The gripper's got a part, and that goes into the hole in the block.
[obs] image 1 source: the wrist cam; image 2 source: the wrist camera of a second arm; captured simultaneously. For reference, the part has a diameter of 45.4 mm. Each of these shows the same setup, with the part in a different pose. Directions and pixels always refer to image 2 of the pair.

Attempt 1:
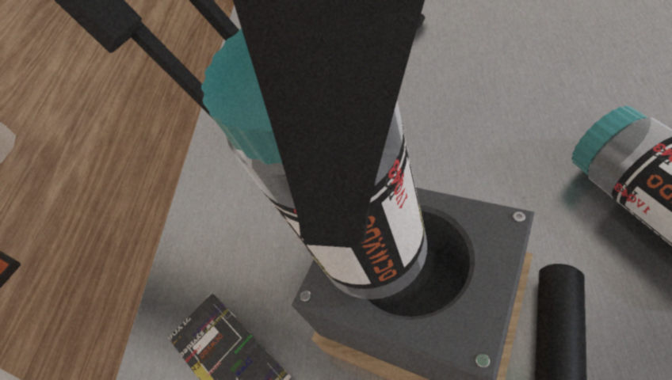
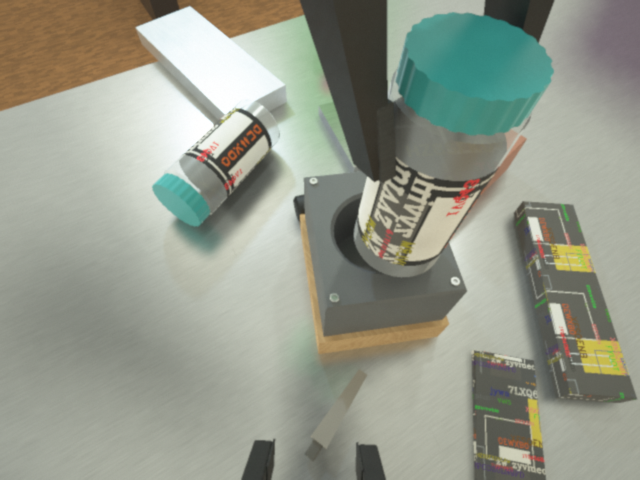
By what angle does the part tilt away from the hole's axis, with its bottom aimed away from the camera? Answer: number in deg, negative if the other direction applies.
-2

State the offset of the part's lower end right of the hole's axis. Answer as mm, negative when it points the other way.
10.3

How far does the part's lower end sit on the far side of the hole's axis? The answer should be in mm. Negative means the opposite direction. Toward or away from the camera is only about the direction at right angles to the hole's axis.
-9.1

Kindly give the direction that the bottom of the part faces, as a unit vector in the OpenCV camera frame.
[-0.06, 0.52, 0.85]

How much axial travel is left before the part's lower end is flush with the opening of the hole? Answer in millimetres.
9.5 mm

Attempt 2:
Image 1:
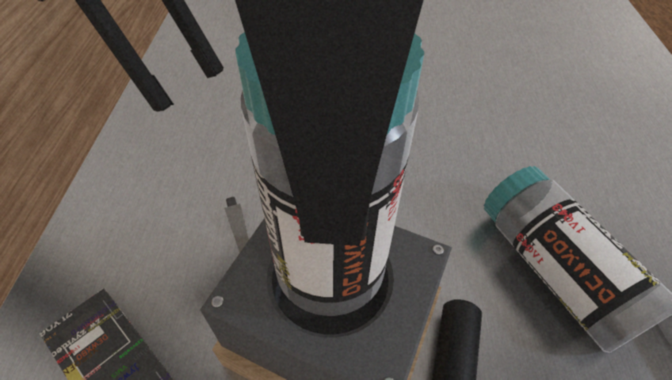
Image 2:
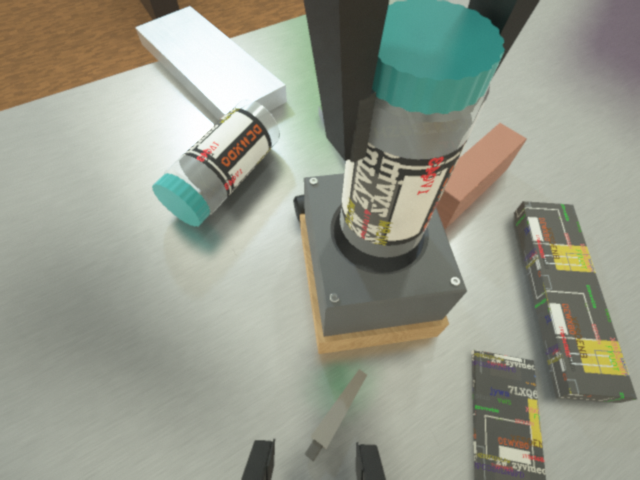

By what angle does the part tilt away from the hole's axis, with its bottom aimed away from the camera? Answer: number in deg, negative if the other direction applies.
0

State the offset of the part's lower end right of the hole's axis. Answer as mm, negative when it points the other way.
0.0

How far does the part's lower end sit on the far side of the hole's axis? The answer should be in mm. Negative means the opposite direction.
0.0

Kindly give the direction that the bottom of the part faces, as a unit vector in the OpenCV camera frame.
[-0.01, 0.51, 0.86]

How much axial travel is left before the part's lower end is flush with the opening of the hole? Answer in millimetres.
7.8 mm

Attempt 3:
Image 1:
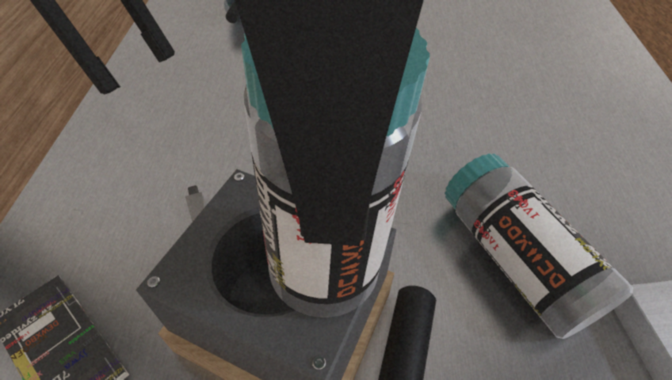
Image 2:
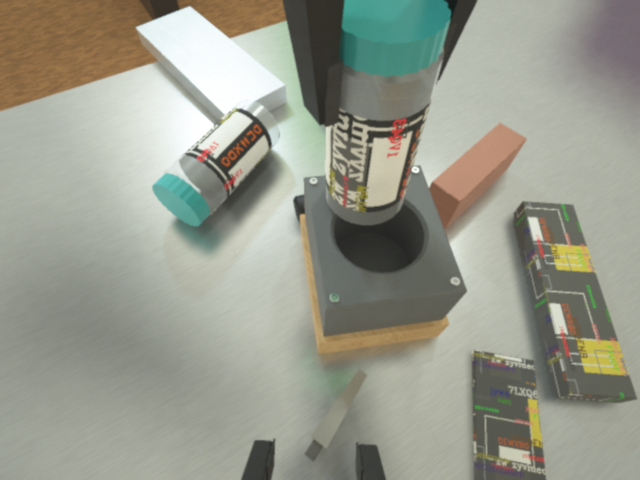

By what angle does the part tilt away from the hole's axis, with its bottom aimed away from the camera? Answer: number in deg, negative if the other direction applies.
-1

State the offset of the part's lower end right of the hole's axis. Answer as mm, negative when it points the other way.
-12.8

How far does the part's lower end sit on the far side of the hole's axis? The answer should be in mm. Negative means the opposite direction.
20.4

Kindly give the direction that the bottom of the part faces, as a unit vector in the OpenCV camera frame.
[0.01, 0.54, 0.84]

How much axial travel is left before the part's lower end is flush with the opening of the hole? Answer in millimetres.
1.7 mm

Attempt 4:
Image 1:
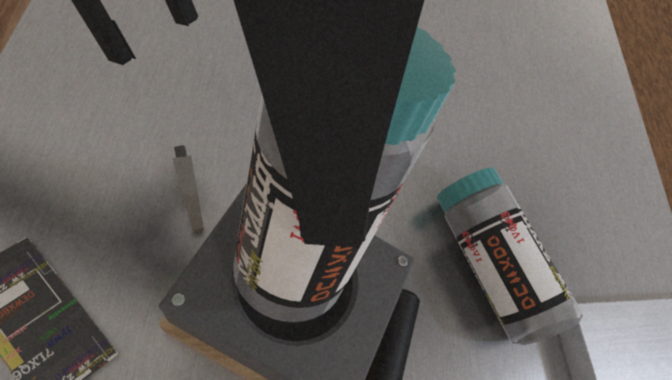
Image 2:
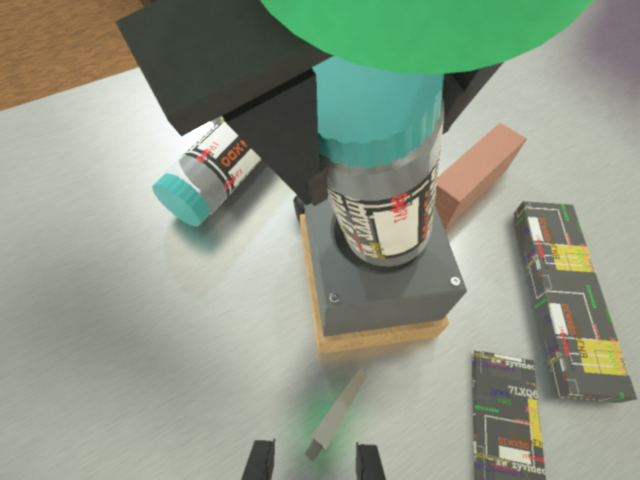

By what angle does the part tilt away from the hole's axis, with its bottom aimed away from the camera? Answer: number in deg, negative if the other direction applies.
12

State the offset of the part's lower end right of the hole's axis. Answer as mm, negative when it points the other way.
3.7

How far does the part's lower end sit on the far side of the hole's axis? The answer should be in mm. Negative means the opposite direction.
-3.2

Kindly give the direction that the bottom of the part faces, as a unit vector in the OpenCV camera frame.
[0.22, 0.37, 0.90]

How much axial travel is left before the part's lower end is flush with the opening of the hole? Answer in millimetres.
9.6 mm
